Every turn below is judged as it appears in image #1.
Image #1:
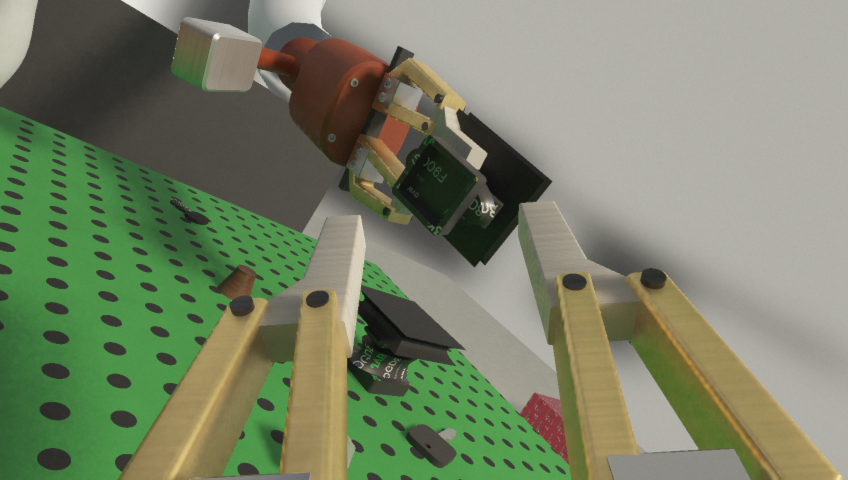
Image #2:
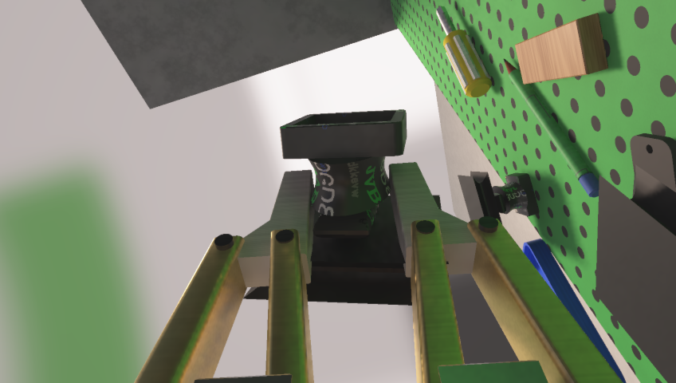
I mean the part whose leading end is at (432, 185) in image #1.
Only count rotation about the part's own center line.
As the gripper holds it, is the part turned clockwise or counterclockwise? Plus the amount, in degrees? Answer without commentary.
clockwise, 10 degrees
